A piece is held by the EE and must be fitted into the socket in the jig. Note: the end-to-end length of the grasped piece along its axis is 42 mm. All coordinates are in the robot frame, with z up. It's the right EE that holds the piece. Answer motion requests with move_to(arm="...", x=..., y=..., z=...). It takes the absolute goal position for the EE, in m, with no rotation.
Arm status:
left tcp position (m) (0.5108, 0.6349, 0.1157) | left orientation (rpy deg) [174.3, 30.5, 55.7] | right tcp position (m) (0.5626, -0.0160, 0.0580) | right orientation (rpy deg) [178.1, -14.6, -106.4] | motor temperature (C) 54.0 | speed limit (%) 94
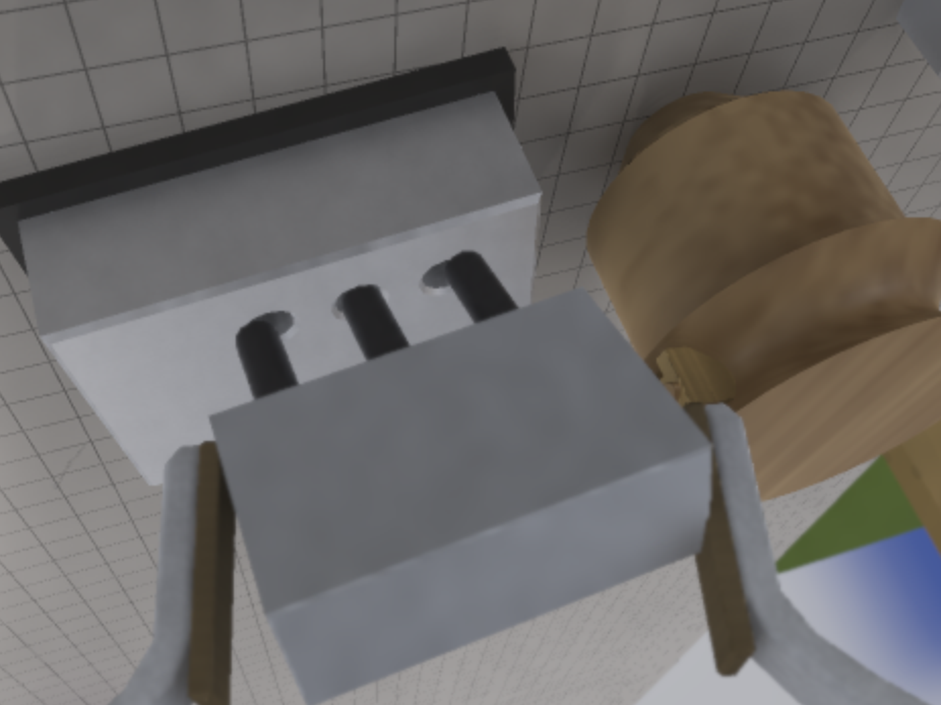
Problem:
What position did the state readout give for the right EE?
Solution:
(0.5626, -0.0160, 0.0580)
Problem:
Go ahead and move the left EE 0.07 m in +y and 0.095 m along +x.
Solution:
move_to(arm="left", x=0.6058, y=0.7049, z=0.1157)
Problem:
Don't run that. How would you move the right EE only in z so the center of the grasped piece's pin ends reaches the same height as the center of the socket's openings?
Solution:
move_to(arm="right", x=0.5626, y=-0.0160, z=0.0453)
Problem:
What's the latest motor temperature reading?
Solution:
54.0 C
